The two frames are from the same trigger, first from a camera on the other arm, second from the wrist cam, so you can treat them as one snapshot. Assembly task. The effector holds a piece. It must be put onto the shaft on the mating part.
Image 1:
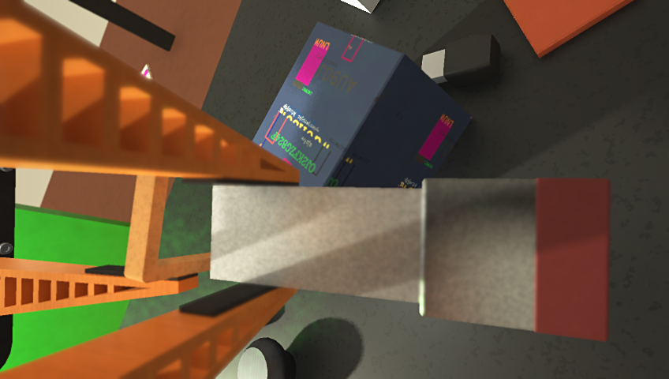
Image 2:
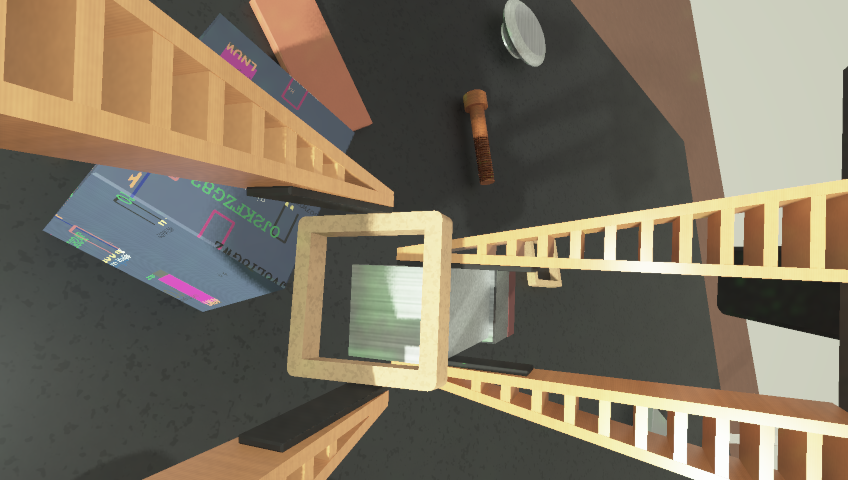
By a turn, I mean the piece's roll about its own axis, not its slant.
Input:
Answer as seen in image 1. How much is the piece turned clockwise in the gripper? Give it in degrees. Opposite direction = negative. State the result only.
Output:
2.0

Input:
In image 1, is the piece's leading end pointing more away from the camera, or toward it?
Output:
toward

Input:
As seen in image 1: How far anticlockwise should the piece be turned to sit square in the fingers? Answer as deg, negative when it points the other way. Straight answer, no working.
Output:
2.0

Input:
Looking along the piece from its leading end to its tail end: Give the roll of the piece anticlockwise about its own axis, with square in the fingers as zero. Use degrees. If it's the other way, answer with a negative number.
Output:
-2.0

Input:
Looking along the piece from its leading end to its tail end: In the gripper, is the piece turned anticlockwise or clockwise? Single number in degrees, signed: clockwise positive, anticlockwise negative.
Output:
2.0
